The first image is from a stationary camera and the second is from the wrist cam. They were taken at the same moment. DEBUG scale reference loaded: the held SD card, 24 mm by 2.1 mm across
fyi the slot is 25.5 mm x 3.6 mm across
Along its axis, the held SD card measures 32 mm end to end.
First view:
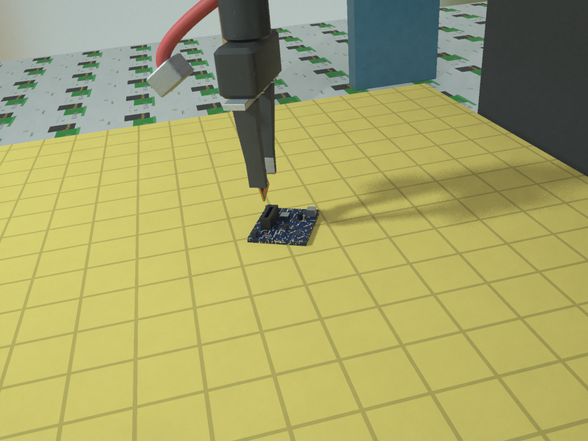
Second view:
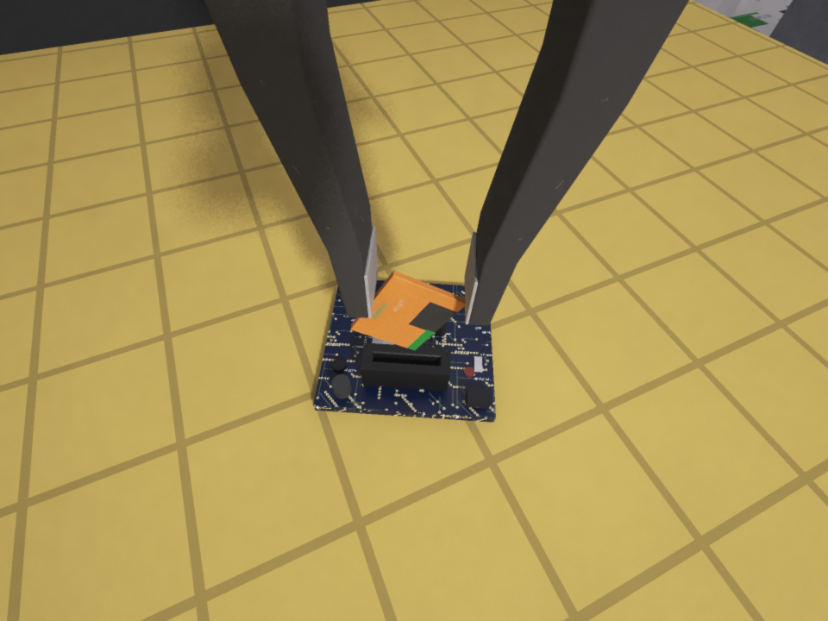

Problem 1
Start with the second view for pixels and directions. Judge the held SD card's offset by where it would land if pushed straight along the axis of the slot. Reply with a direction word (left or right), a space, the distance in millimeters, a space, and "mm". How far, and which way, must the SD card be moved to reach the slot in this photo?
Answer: right 8.0 mm
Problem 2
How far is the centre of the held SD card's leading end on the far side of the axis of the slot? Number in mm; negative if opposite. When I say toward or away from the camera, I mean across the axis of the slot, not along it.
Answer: -2.5
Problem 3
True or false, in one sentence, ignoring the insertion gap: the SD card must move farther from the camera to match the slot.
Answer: True, it must move farther from the camera.
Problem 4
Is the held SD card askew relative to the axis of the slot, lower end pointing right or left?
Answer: left
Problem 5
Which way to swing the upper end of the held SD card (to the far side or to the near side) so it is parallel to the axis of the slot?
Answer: far side
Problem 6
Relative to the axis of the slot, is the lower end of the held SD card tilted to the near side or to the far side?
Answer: far side
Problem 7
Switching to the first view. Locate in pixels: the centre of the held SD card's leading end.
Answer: [266, 192]
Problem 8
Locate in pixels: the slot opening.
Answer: [269, 211]
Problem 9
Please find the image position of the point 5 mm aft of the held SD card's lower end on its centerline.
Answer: [265, 190]
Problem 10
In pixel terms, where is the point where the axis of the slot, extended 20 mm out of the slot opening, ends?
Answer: [267, 195]
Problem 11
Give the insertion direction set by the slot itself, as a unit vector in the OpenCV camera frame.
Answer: [0.08, 0.87, 0.49]
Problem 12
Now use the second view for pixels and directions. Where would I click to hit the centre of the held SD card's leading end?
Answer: [383, 338]
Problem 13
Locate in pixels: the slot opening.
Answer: [406, 358]
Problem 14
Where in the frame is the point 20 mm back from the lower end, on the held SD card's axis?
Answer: [411, 308]
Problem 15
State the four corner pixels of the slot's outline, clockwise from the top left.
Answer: [373, 352], [439, 356], [439, 364], [372, 360]
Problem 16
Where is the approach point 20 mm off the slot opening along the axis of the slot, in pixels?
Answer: [406, 330]
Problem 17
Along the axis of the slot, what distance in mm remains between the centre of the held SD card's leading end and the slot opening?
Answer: 19.3 mm
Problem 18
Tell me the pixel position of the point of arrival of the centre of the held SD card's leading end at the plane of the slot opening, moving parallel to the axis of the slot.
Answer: [385, 364]
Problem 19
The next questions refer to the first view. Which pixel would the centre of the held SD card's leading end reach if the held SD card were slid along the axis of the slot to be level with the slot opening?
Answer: [268, 208]
